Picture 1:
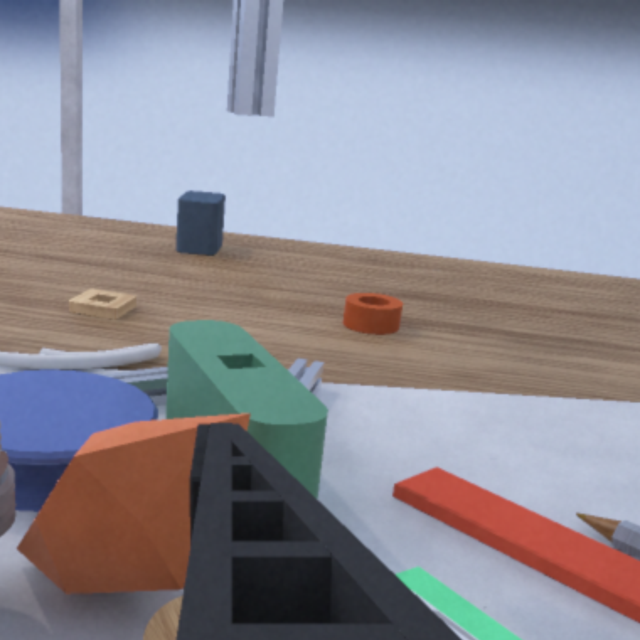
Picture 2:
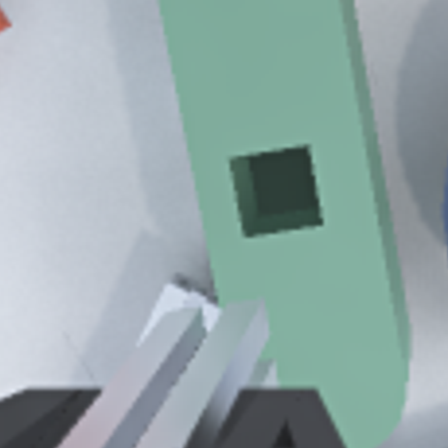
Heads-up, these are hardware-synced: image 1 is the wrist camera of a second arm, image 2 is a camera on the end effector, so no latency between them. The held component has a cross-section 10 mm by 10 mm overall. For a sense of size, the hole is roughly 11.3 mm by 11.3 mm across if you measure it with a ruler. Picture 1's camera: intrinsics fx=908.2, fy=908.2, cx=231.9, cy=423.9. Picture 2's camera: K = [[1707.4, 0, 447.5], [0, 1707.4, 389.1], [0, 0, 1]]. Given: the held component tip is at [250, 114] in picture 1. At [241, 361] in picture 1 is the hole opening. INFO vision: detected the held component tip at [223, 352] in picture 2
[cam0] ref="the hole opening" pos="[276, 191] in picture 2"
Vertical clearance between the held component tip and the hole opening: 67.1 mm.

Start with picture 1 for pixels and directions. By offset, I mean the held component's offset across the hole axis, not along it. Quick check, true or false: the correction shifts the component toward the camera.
True
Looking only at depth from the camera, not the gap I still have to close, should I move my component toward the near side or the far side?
Toward the near side.
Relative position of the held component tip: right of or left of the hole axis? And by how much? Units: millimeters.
left, 2 mm
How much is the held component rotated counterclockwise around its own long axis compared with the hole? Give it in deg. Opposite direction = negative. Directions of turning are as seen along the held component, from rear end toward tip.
-1.5
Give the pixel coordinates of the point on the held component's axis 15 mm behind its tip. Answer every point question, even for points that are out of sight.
[254, 53]
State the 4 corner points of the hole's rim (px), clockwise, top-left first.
[216, 355], [252, 353], [266, 367], [228, 369]
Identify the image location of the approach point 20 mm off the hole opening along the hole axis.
[246, 293]
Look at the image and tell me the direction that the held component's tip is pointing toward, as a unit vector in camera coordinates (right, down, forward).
[-0.07, 0.91, 0.40]
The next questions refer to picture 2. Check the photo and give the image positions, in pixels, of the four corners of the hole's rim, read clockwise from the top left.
[228, 158], [309, 144], [323, 225], [243, 238]
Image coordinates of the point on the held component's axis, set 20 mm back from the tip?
[194, 403]
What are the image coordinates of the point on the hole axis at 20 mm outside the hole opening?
[260, 212]
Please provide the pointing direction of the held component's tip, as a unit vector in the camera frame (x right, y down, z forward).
[0.00, -0.24, 0.97]
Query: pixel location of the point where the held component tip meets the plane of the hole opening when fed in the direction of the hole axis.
[284, 244]
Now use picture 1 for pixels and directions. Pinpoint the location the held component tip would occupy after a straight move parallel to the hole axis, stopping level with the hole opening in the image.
[233, 352]
